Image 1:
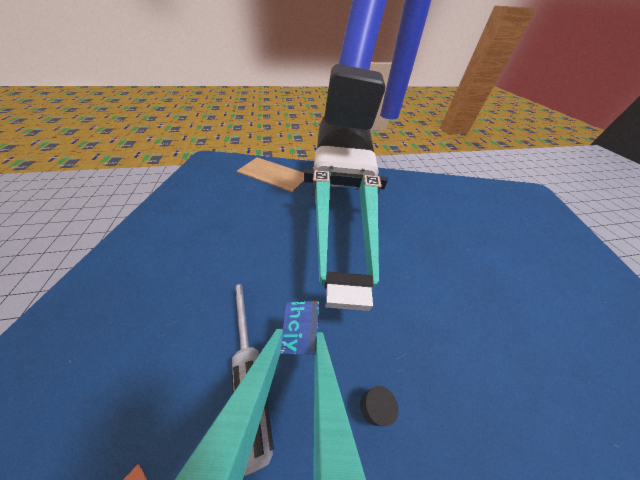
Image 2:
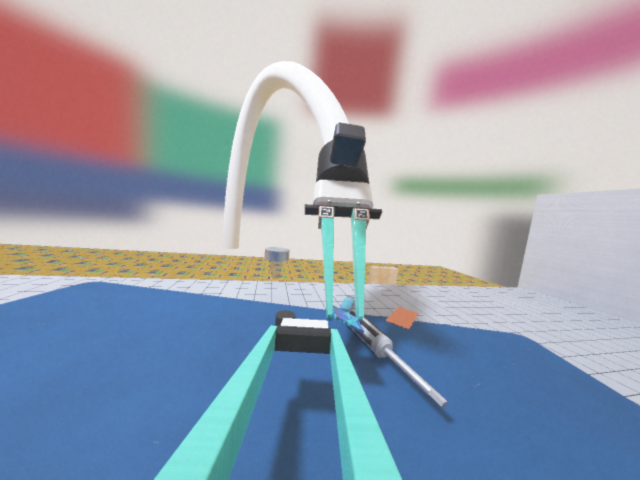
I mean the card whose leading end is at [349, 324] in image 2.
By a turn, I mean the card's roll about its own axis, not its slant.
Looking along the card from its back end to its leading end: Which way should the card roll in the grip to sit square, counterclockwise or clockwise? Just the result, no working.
clockwise
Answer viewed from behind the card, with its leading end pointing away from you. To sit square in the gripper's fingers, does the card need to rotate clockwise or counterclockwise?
clockwise
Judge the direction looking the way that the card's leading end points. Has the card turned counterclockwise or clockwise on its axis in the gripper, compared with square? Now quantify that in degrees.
counterclockwise, 24°
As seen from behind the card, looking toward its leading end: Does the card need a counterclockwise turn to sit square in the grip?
no
